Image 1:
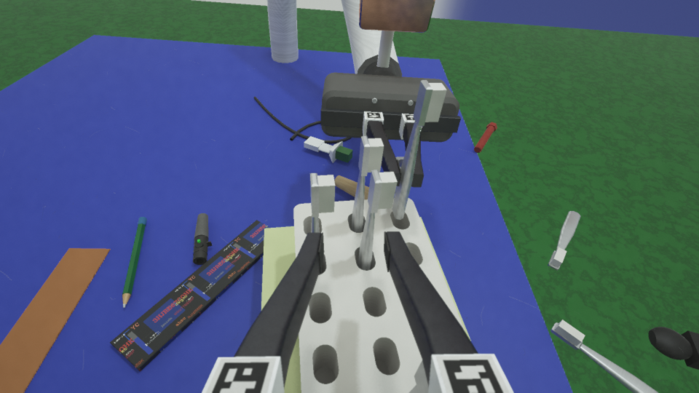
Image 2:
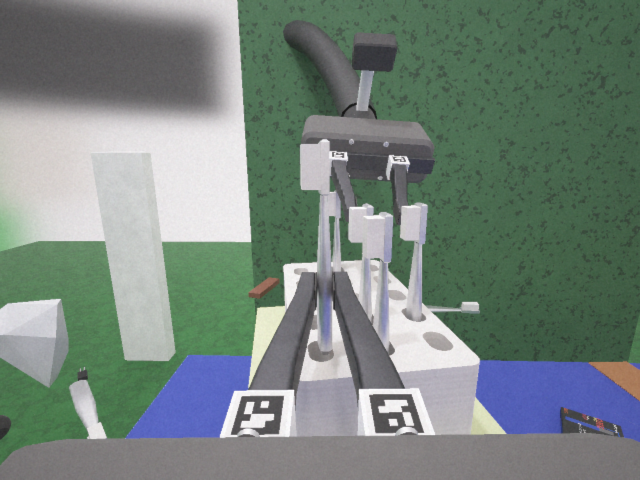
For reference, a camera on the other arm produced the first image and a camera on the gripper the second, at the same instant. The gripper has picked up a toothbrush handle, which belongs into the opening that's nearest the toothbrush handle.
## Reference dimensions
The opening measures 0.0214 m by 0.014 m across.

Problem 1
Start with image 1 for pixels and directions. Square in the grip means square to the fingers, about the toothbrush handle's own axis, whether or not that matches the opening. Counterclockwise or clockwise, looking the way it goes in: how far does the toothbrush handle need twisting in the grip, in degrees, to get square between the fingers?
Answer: clockwise, 8 degrees

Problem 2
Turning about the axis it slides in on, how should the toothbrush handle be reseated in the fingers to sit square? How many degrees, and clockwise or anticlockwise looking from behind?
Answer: 8 degrees clockwise

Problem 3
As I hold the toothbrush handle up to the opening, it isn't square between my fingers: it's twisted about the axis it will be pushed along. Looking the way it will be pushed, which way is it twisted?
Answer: Counterclockwise

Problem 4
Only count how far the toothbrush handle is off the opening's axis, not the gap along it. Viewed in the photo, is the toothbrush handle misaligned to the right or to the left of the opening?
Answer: Left

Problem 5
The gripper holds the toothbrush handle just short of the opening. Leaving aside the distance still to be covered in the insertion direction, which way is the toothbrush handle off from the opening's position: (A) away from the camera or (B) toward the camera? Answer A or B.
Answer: A

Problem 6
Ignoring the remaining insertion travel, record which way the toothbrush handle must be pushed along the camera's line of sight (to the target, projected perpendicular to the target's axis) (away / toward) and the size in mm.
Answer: Toward, 1.4 mm

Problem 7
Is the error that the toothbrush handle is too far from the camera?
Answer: Yes
